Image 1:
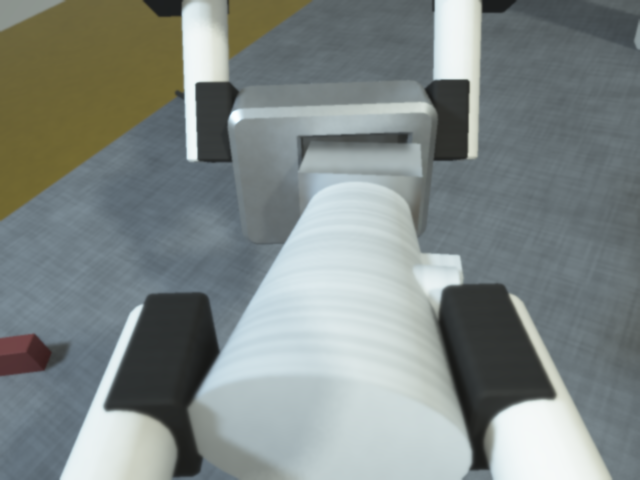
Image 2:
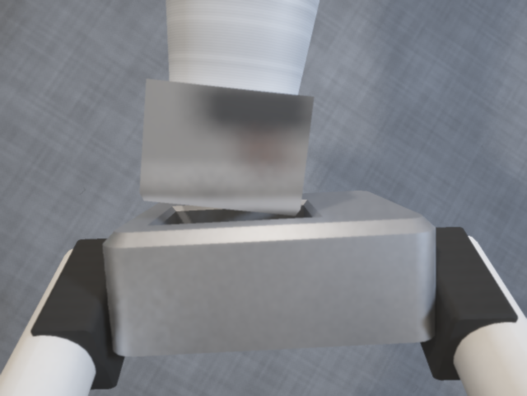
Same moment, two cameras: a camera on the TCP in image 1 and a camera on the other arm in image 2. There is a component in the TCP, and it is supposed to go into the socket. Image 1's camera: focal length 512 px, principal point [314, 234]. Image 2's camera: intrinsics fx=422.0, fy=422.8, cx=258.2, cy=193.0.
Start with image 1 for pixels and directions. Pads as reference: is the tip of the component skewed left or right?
Right
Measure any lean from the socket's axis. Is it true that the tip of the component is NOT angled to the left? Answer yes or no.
yes
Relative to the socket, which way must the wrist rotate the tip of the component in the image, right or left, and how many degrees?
Left, 8 degrees
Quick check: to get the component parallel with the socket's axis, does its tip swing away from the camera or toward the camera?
Toward
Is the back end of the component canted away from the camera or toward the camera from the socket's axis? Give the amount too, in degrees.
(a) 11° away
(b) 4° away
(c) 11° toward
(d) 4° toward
d
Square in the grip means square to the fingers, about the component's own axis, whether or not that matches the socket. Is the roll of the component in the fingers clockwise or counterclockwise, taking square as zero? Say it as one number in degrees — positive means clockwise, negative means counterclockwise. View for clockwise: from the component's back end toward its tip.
0
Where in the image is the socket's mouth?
[354, 172]
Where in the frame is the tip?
[364, 175]
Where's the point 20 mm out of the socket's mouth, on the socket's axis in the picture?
[359, 211]
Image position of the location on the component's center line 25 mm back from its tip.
[356, 223]
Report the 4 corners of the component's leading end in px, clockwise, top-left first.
[314, 141], [417, 143], [412, 208], [316, 204]
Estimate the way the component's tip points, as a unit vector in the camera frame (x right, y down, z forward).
[0.15, -0.53, 0.84]
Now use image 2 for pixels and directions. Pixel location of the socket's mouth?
[237, 210]
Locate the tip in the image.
[223, 198]
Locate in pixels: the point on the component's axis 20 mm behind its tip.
[233, 93]
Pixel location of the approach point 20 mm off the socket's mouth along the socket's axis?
[231, 106]
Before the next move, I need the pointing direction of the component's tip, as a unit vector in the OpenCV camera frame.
[-0.10, 0.98, 0.16]
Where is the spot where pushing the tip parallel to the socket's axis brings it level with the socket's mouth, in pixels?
[224, 211]
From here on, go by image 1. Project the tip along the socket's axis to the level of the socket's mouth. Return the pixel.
[363, 171]
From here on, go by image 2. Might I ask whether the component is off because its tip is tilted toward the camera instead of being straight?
No
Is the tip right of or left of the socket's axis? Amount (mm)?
Left, 3 mm
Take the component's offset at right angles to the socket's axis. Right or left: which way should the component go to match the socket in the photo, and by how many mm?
Right, 3 mm
